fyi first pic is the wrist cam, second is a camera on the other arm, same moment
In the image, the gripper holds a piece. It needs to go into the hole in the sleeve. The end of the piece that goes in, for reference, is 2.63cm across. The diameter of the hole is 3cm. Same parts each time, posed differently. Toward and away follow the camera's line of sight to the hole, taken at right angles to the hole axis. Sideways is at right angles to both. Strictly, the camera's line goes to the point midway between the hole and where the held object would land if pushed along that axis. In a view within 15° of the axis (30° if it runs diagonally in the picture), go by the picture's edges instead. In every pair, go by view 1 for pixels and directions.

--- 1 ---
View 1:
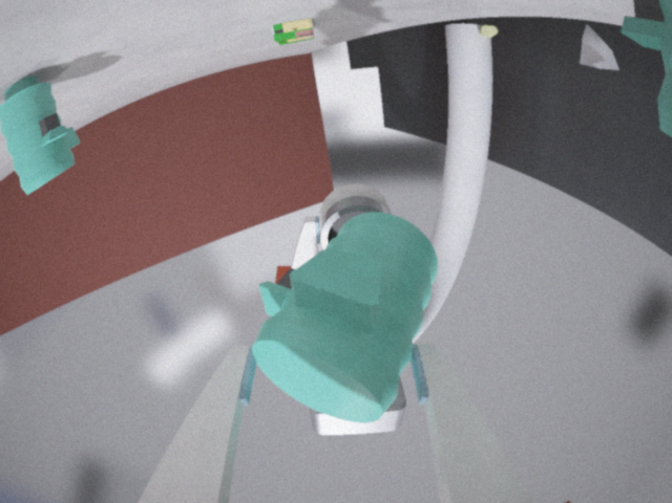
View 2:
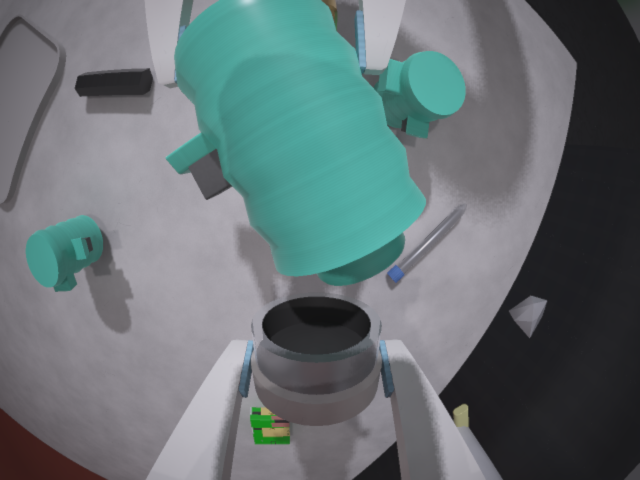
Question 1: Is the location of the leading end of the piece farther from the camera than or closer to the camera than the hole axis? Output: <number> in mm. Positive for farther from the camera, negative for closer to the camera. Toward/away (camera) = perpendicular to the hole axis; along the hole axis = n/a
-2.8
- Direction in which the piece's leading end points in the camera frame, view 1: [0.45, -0.55, 0.70]

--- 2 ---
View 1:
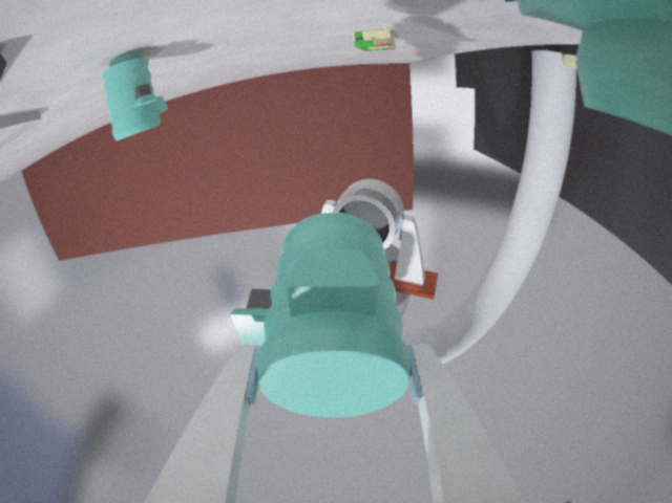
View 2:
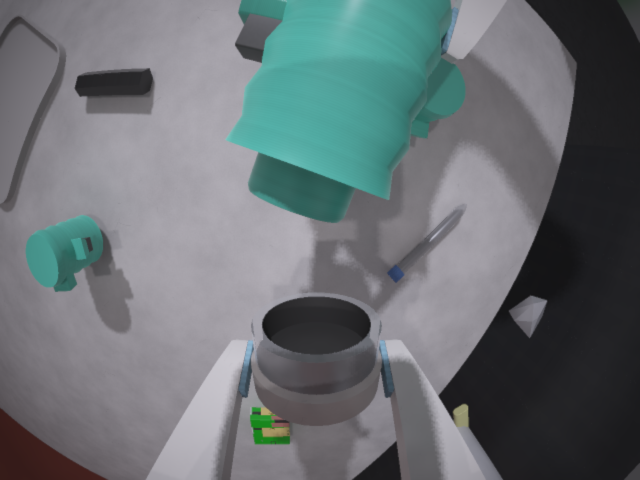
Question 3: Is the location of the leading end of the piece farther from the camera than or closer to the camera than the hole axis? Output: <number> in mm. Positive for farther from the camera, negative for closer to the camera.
-2.4
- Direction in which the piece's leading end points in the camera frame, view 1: [0.00, -0.56, 0.83]

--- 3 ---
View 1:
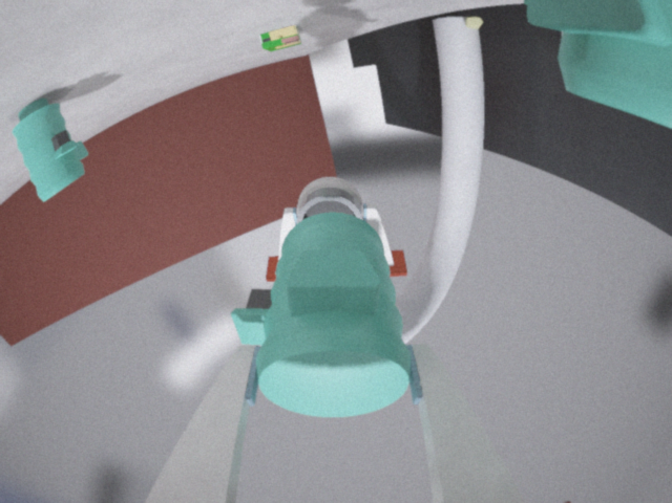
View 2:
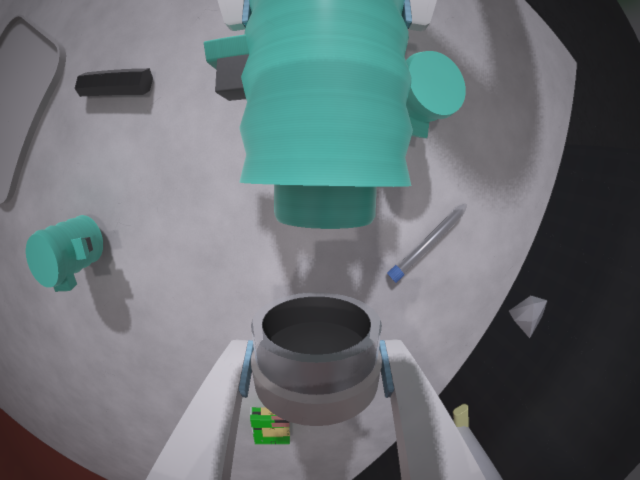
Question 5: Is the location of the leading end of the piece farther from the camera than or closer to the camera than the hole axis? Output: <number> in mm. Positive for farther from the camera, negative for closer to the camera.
-5.9
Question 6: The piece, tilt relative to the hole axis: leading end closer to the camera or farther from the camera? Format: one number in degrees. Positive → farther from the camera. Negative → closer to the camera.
0
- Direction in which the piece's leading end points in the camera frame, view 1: [0.00, -0.56, 0.83]

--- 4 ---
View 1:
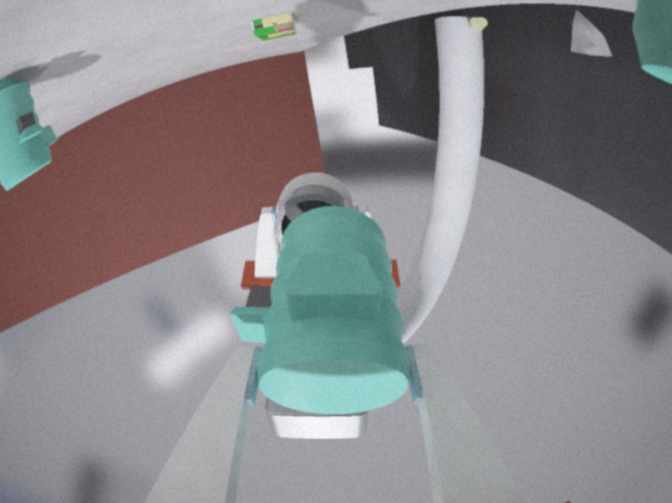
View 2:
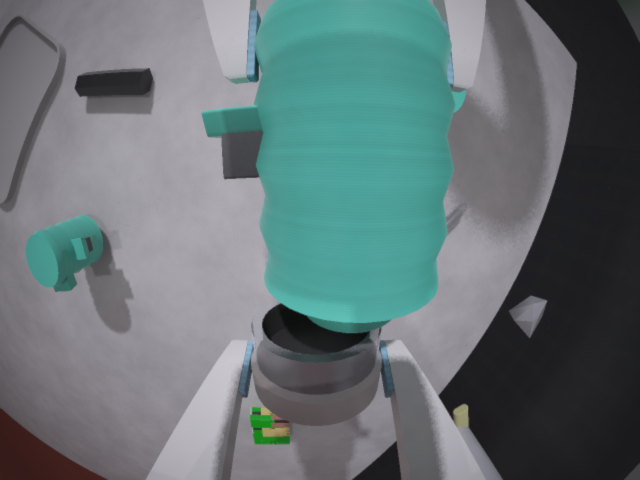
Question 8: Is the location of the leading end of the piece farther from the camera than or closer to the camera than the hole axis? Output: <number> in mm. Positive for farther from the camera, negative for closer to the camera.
0.1
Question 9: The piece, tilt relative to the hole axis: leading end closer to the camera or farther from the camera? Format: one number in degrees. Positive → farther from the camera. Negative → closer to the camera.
-5
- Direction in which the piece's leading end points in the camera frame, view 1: [0.01, -0.63, 0.78]

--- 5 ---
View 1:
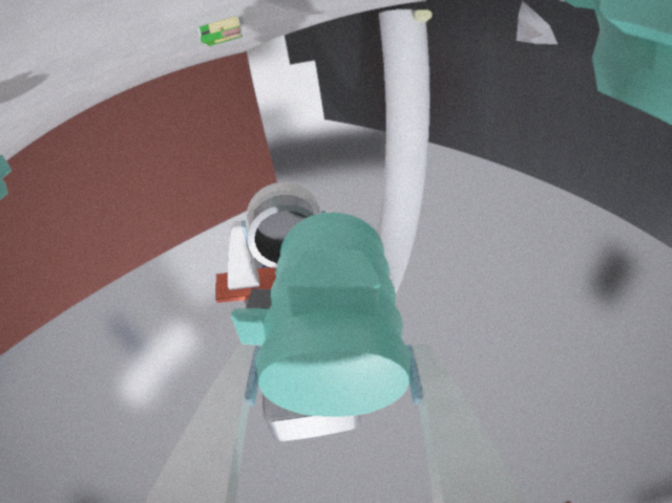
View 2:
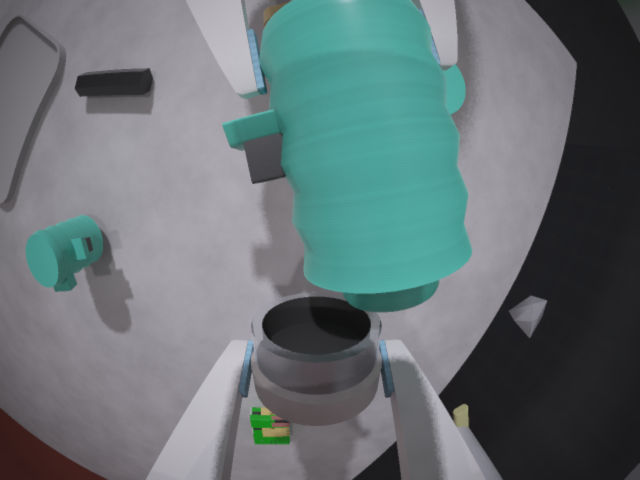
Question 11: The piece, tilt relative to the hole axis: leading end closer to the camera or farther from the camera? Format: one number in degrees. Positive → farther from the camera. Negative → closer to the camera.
3
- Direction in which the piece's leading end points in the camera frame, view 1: [0.00, -0.56, 0.83]
